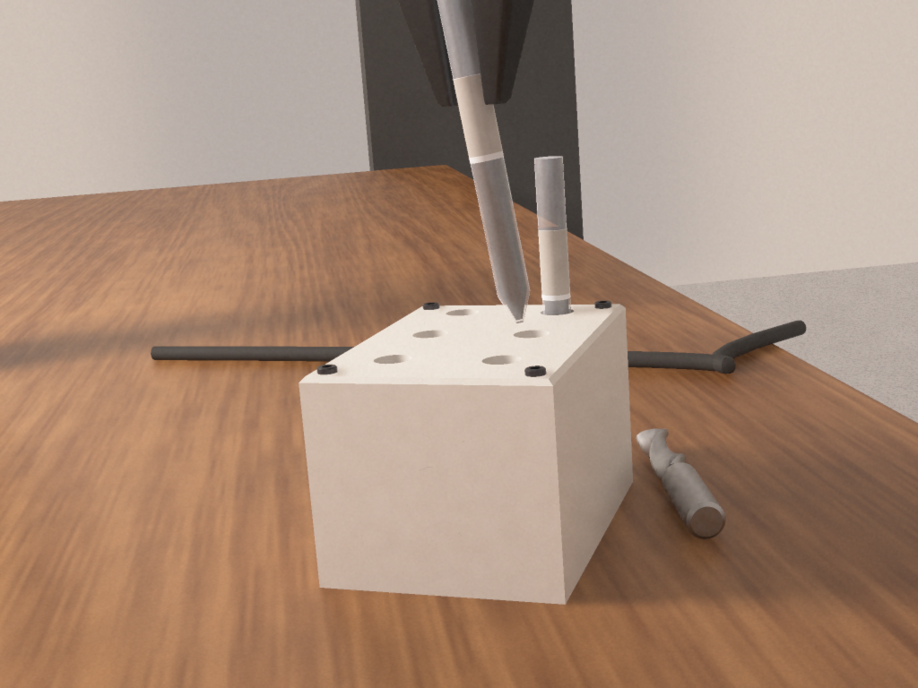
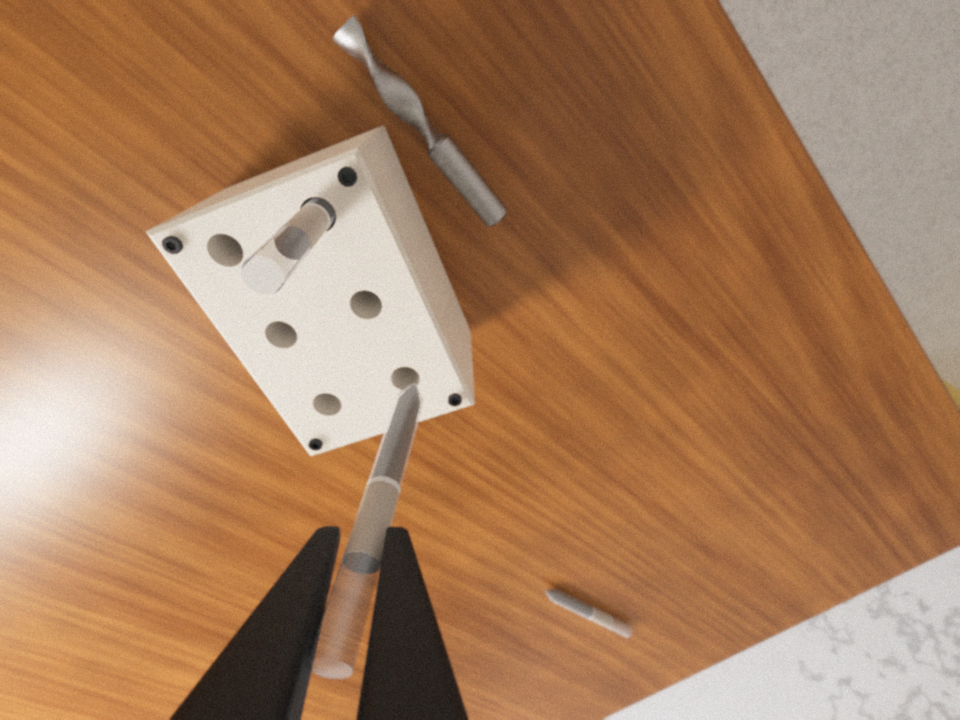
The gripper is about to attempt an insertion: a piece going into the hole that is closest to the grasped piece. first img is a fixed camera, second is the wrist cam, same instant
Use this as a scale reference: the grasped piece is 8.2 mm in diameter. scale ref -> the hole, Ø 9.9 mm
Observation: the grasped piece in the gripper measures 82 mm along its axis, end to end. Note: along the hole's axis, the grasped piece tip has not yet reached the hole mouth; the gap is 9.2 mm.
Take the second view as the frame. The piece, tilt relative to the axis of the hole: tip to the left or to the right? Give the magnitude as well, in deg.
6° right
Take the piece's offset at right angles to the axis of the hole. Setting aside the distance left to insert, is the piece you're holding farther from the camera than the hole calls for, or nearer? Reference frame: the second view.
Nearer
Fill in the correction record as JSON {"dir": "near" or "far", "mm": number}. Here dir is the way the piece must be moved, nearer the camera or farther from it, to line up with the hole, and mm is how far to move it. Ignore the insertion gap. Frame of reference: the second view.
{"dir": "far", "mm": 4.1}
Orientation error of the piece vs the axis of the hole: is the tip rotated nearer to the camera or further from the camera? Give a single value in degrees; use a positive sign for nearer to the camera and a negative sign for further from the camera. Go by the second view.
5
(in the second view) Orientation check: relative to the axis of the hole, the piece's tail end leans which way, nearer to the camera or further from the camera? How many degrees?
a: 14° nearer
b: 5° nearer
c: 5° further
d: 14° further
c
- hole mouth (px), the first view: [501, 359]
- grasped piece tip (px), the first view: [519, 322]
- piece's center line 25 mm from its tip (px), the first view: [499, 223]
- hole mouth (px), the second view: [405, 378]
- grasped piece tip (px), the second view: [414, 385]
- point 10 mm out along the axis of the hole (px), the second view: [402, 396]
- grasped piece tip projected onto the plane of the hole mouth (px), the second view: [416, 370]
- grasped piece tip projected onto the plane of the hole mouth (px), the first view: [521, 358]
